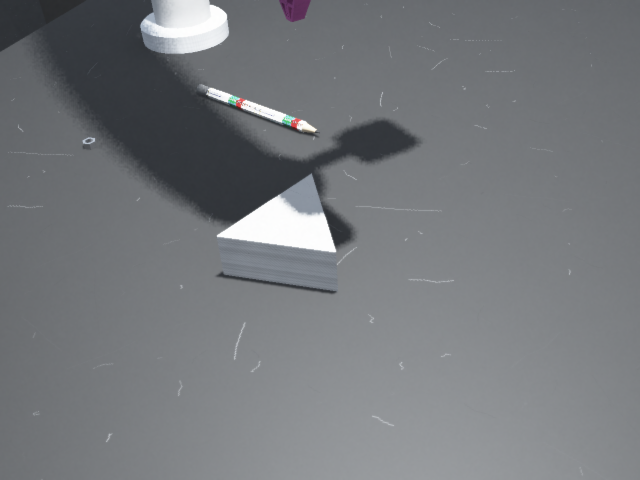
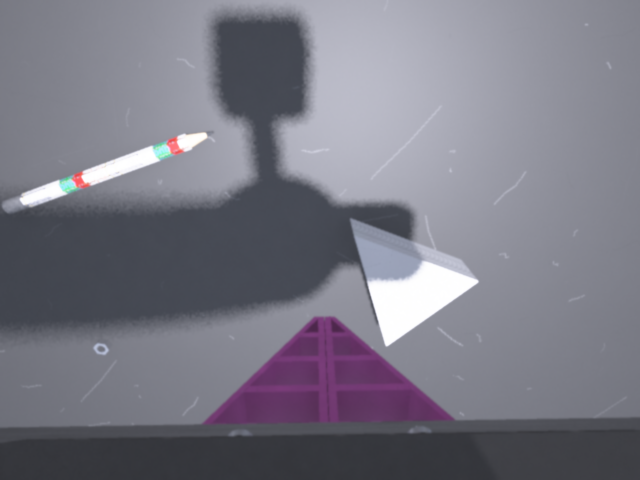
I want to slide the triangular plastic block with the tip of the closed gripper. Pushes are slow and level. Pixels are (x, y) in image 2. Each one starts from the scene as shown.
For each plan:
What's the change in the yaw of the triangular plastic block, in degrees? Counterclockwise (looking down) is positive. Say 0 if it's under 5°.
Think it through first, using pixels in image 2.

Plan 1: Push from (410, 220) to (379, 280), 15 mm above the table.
Center of mass: (401, 278)
Looking along the push, its line passes 13 mm right of the center of mass.
Pushing on the right turns it counterclockwise.
Answer: 35

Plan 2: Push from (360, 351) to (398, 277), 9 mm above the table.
Center of mass: (401, 278)
The line of the push goes through the center of mass.
The fingertip meets that side 53° from head-on, so it slides along it, and the force ends up right of the center of mass.
That turns it counterclockwise.
Answer: 12
